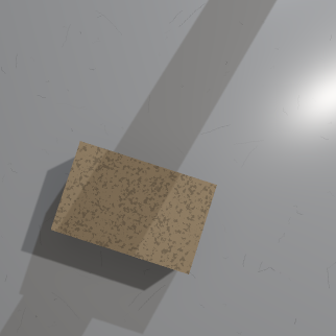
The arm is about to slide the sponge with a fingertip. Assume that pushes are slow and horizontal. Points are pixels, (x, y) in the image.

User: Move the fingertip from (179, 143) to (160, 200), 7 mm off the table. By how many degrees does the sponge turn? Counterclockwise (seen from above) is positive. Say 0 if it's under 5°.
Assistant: -21
